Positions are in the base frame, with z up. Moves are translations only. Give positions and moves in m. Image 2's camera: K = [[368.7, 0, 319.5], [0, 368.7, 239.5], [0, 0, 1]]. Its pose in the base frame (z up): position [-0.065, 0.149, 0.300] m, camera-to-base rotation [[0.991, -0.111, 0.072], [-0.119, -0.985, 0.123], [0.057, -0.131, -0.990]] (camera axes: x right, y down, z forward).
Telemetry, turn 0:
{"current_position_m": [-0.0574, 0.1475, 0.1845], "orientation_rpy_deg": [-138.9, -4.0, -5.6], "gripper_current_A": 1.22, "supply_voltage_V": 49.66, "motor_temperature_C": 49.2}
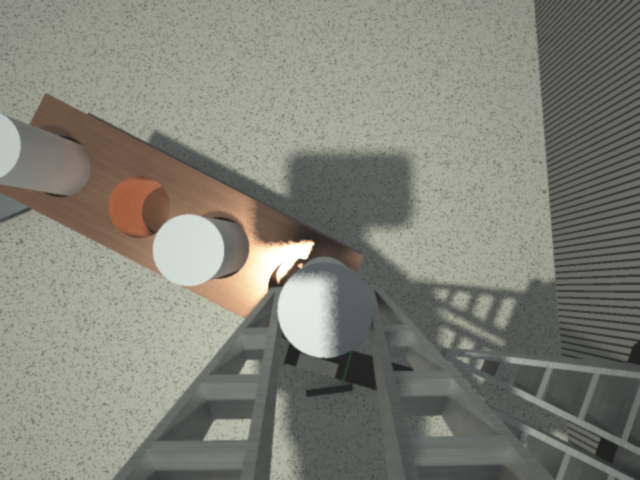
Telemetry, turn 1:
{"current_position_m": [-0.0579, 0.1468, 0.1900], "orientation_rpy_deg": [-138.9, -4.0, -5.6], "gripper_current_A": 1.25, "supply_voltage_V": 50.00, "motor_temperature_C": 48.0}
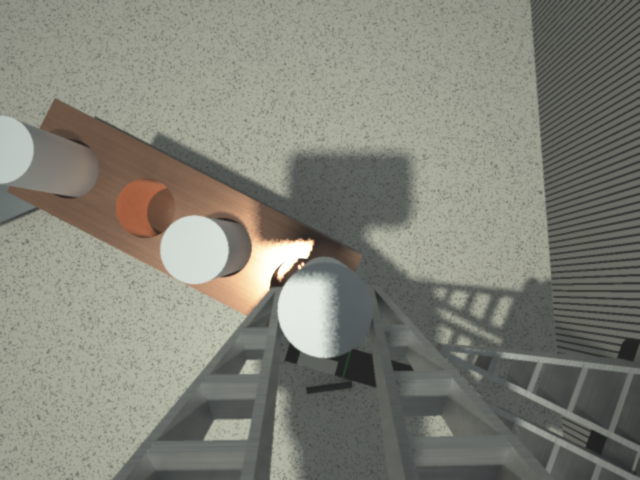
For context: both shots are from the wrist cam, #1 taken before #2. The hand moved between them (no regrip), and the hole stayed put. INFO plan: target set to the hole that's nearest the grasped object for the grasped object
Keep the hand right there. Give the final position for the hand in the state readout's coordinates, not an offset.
[-0.0579, 0.1468, 0.1900]
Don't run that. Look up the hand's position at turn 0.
[-0.0574, 0.1475, 0.1845]
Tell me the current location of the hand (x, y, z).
[-0.0579, 0.1468, 0.1900]
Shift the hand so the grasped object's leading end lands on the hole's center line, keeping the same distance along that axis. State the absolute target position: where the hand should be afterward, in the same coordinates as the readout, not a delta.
[-0.0692, 0.1462, 0.1890]
